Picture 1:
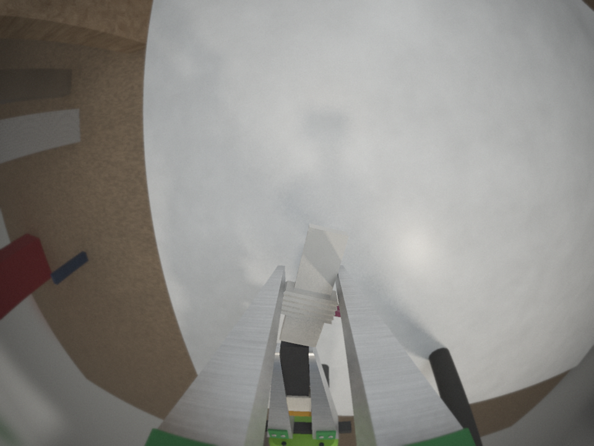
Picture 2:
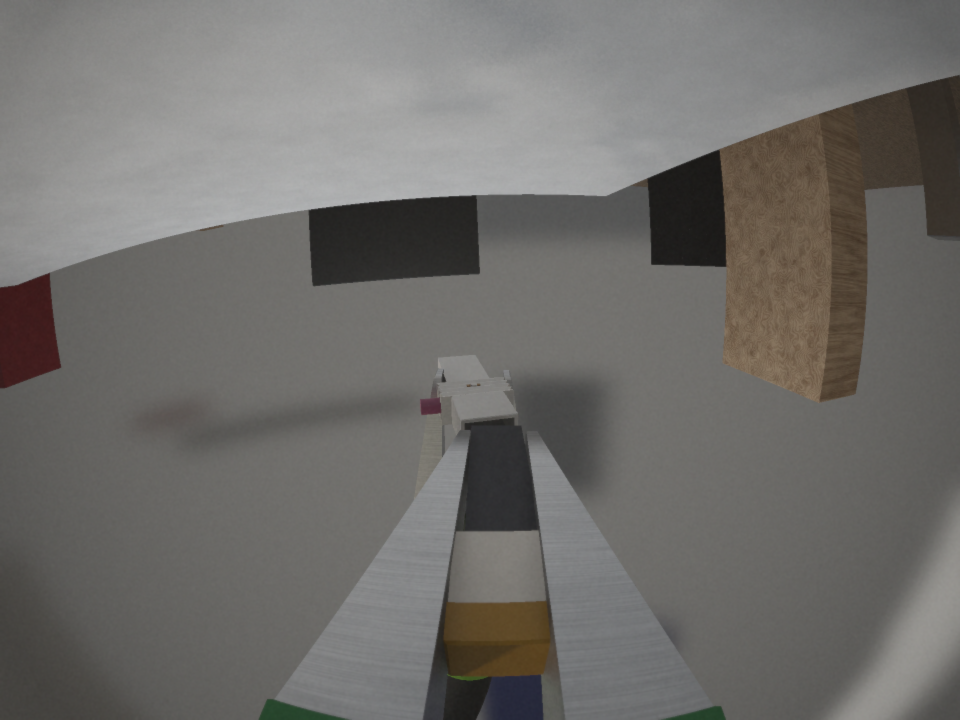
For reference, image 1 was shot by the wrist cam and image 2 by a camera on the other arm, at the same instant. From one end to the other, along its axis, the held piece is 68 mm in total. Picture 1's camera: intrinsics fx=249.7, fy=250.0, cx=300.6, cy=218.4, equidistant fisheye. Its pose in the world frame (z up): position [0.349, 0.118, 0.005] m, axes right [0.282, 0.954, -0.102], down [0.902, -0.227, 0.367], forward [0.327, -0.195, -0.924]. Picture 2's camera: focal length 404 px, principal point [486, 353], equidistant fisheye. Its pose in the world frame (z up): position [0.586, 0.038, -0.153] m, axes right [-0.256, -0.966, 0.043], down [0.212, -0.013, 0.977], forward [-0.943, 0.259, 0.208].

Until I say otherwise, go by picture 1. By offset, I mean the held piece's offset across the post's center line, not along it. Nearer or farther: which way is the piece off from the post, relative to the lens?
Nearer
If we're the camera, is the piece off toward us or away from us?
toward us
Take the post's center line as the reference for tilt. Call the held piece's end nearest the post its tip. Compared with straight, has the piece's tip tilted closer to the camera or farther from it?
Closer to the camera.
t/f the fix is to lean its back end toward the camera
true
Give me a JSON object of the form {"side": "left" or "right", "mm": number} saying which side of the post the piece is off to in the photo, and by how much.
{"side": "right", "mm": 2.1}
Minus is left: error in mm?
2.1 mm
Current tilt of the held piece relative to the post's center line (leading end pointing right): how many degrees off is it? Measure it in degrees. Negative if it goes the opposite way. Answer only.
-14
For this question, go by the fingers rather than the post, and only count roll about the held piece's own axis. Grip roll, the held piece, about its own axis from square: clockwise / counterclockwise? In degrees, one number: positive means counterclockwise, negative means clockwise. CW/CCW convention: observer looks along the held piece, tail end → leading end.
-1
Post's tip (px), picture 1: [294, 342]
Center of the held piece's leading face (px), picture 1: [298, 337]
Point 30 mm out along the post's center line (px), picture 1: [293, 303]
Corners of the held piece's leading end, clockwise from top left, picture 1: [281, 327], [316, 334], [315, 347], [279, 340]
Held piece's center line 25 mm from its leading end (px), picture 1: [308, 303]
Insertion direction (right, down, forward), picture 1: [0.02, 0.96, 0.29]
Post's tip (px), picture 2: [496, 436]
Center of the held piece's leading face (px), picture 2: [489, 432]
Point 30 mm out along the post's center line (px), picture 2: [494, 401]
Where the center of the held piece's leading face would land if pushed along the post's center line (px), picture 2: [489, 439]
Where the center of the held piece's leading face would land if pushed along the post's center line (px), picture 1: [298, 343]
